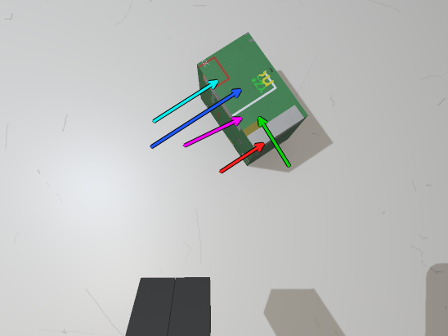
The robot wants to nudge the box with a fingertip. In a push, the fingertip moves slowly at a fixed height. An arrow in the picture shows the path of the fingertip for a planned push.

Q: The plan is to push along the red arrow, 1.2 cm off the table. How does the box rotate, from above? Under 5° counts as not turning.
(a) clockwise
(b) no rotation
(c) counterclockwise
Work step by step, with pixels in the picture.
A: The push goes from (221, 171) to (262, 144).
In the picture, it goes mostly right.
The center of mass is at (247, 105). Projected to the push's height, it's at (245, 113).
The push's line passes below the center of mass.
Pushing right, below the center of mass, turns it counterclockwise.
Answer: c
